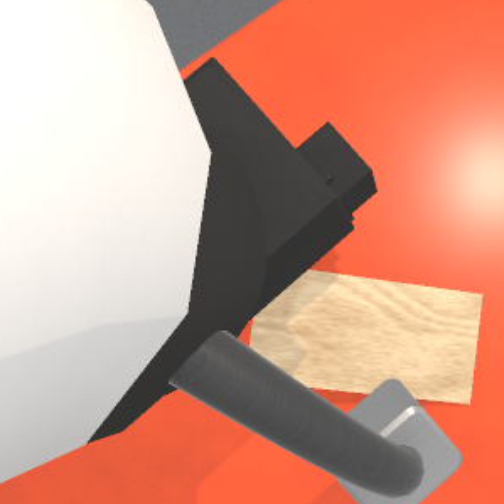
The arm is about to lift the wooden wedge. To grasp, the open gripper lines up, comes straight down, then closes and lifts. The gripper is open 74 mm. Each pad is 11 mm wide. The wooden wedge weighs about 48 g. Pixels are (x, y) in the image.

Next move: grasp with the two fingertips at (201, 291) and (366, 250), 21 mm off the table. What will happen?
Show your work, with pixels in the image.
Way in: clear.
The fingers overlap it by 9 mm from their tips.
They meet a corner or a slope.
That's too steep for friction to hold.
Answer: It slips out as the fingers close.
